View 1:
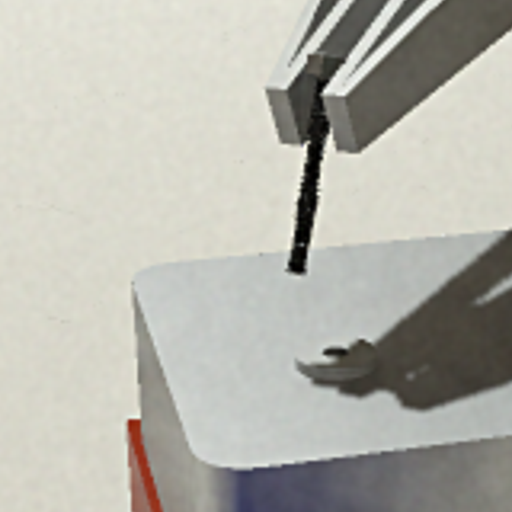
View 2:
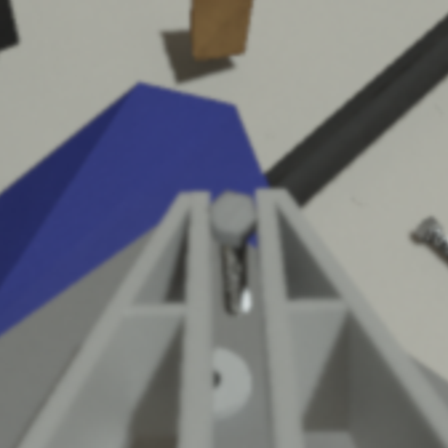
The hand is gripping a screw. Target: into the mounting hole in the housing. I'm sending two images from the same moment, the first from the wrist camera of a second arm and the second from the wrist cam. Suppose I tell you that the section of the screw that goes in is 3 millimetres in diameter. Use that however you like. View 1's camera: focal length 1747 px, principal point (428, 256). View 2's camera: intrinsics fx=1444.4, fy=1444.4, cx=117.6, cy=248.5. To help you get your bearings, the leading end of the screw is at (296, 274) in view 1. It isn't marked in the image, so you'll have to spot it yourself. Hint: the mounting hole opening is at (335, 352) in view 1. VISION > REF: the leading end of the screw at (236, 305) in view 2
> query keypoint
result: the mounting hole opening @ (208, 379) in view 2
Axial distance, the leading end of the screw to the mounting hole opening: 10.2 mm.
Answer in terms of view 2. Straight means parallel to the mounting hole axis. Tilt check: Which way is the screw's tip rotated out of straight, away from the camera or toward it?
The tip is rotated 21° away from the camera.
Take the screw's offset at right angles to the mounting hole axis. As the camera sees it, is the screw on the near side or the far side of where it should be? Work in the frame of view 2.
the far side
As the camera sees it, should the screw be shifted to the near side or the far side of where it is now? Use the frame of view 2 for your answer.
the near side
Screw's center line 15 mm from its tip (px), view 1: (315, 150)
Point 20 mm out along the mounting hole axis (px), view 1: (332, 195)
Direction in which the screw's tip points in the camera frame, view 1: [-0.16, 0.99, 0.01]
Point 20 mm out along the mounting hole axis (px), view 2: (199, 265)
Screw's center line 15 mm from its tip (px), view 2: (234, 256)
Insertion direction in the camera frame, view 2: [0.09, 0.70, 0.71]
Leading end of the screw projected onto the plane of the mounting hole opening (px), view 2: (238, 362)
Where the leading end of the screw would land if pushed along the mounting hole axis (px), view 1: (298, 353)
